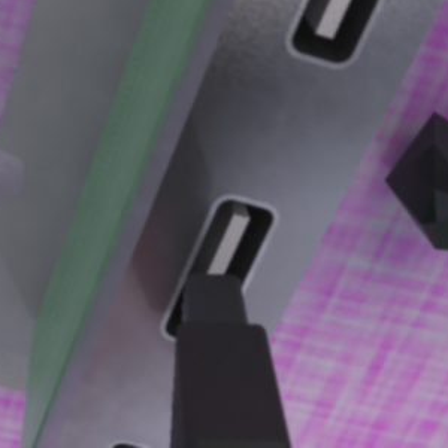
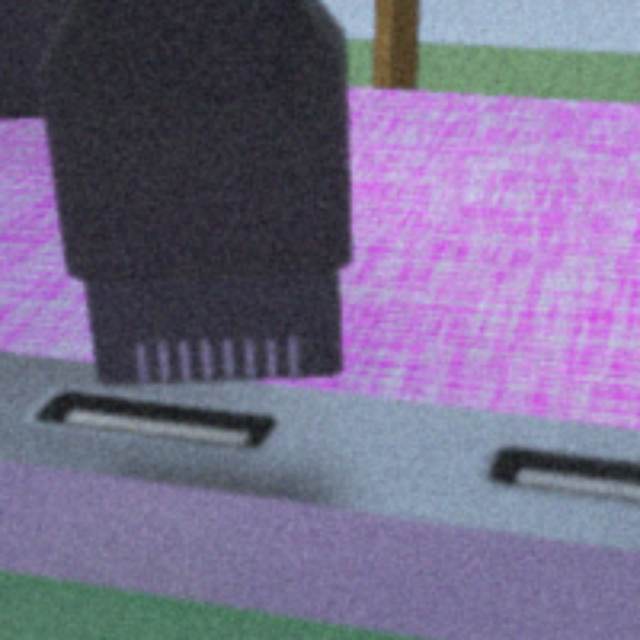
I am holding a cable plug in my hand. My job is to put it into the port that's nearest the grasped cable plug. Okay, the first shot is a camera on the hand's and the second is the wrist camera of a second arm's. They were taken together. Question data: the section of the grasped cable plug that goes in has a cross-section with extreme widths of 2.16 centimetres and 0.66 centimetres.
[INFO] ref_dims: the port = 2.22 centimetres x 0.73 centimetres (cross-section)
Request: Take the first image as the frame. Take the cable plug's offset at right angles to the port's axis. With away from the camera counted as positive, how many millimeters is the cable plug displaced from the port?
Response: 6 mm
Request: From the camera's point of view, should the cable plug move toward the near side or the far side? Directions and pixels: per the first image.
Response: Toward the near side.
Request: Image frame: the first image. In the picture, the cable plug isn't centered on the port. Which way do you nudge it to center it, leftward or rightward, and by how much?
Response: Rightward, 3 mm
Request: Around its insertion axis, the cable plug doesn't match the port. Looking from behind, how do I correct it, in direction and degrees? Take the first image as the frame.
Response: Clockwise by 17°
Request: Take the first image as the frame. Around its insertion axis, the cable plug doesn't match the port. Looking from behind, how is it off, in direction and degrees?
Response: Counter-clockwise by 17°
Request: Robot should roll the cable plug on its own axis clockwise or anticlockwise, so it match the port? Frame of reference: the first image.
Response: clockwise
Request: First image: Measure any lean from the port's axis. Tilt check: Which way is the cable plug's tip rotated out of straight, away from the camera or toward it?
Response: The tip is rotated 3° away from the camera.
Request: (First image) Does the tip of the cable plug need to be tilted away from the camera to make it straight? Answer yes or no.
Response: no
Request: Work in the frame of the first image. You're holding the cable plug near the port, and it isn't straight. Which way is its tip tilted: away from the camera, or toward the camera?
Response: away
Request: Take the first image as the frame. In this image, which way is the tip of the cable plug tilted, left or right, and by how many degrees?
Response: Right, 2 degrees
